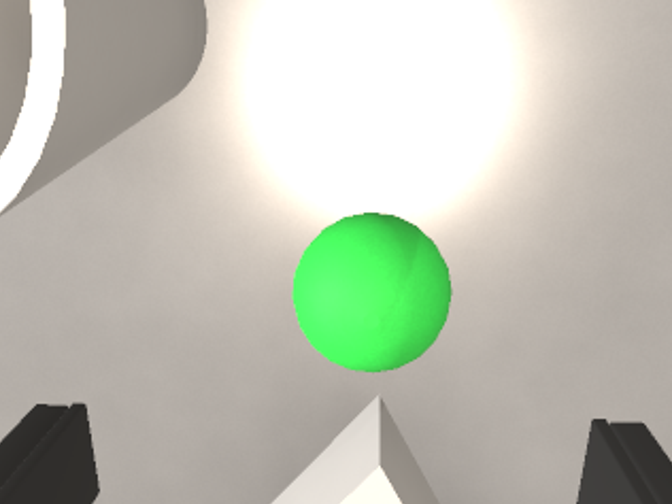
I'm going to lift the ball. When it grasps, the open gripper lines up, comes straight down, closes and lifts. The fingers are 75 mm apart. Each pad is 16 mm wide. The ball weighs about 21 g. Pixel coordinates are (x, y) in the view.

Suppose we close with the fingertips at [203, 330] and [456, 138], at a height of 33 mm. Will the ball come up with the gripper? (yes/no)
no
